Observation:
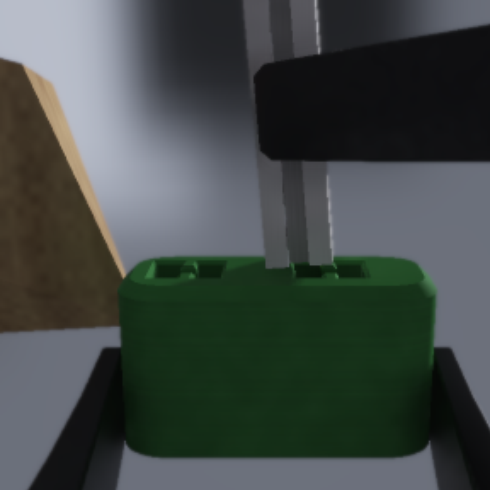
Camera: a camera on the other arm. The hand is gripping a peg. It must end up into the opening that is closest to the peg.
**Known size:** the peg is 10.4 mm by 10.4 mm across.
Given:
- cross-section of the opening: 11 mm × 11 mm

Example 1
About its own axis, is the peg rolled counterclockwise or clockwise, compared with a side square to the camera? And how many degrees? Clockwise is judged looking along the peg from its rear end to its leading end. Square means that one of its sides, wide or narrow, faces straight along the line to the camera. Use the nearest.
3° clockwise

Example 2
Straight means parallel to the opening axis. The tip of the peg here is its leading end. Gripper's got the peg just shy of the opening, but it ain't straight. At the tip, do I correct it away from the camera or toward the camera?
Away

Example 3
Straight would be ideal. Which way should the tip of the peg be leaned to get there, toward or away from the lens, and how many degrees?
Away from the lens, 3°

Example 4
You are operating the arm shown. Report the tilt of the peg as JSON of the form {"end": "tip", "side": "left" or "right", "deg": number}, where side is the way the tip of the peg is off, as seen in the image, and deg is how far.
{"end": "tip", "side": "right", "deg": 5}

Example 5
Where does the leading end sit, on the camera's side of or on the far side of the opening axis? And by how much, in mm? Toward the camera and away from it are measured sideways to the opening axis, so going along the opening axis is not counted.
1.6 mm to the far side

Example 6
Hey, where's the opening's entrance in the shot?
(329, 268)

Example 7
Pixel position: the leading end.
(300, 260)

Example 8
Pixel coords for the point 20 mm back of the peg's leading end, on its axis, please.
(290, 133)

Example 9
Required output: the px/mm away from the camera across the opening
1.5

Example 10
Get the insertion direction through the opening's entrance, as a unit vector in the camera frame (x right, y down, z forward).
[0.00, 0.94, 0.34]

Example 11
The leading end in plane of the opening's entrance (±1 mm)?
yes

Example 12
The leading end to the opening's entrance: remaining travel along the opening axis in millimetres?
0.9 mm

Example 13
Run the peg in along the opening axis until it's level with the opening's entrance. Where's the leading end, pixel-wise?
(300, 266)

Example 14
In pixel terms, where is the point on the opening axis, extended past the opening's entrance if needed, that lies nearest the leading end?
(329, 263)

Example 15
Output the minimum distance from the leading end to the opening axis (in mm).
4.9
